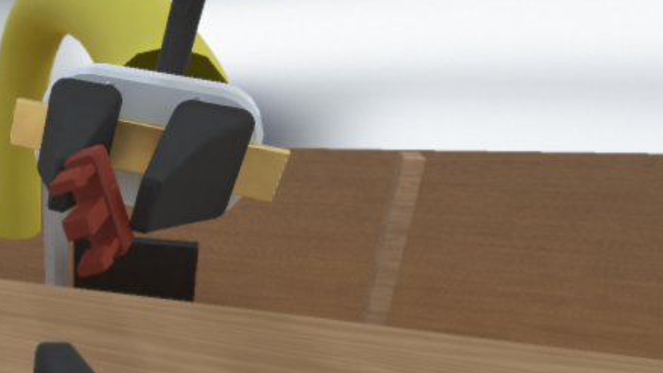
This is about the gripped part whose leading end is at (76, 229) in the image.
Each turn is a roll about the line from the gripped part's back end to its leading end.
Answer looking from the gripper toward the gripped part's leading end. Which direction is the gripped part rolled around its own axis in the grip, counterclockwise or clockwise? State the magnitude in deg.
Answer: clockwise, 31°
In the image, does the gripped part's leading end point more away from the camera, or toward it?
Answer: toward
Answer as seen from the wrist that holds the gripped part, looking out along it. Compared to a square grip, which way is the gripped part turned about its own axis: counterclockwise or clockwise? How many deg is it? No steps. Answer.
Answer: clockwise, 31°
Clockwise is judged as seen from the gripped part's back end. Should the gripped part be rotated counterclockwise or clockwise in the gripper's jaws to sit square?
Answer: counterclockwise
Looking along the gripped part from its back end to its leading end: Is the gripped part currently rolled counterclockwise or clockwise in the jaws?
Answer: clockwise
